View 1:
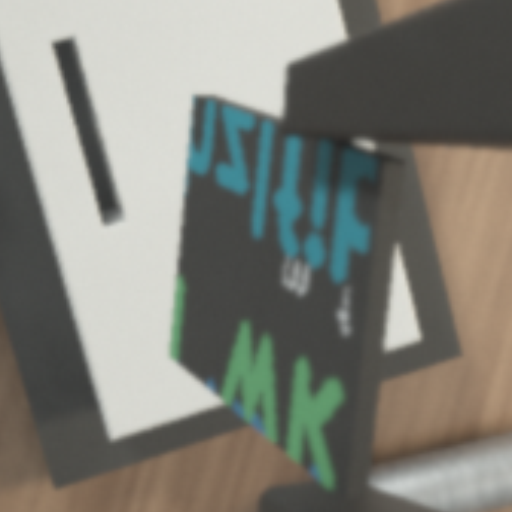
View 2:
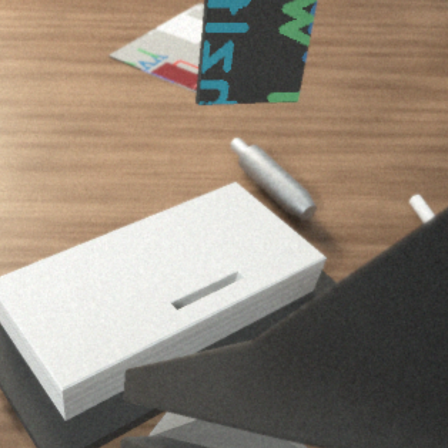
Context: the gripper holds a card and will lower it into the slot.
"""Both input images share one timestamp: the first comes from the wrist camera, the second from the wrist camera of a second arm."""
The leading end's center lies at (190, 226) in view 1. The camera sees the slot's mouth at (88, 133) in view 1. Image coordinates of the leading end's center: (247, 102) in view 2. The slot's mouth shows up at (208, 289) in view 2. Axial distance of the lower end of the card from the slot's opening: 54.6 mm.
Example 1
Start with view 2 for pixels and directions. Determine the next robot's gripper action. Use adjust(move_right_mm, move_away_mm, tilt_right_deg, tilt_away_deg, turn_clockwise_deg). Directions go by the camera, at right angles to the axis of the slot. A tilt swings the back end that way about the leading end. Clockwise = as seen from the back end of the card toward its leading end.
adjust(-0.1, -6.3, 4, -15, -19)
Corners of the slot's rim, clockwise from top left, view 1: (50, 42), (74, 36), (125, 221), (103, 228)
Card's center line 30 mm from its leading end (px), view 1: (360, 324)
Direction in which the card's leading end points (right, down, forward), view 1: [-0.47, -0.17, 0.87]
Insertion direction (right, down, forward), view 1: [-0.22, -0.09, 0.97]
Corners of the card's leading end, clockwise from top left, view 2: (195, 103), (293, 99), (298, 102), (198, 105)
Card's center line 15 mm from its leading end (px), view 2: (258, 27)
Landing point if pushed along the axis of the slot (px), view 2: (212, 274)
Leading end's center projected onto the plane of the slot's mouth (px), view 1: (130, 158)

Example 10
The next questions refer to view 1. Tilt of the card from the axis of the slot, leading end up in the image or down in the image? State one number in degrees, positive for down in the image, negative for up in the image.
-5
